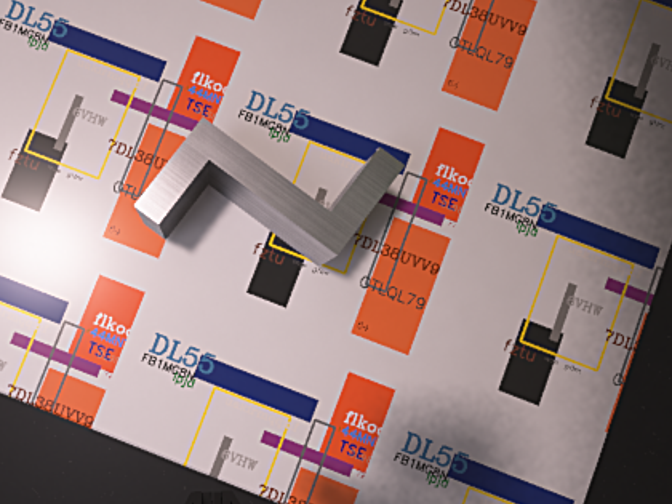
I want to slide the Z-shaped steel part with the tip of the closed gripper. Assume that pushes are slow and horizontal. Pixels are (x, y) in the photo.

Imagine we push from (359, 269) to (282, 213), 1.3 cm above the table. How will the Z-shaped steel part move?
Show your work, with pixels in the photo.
In the photo, it goes mostly left.
The center of mass is at (264, 197).
The push's line passes through the center of mass.
Pushing left, through the center of mass, slides it with almost no turn.
Answer: It slides along with almost no turn.
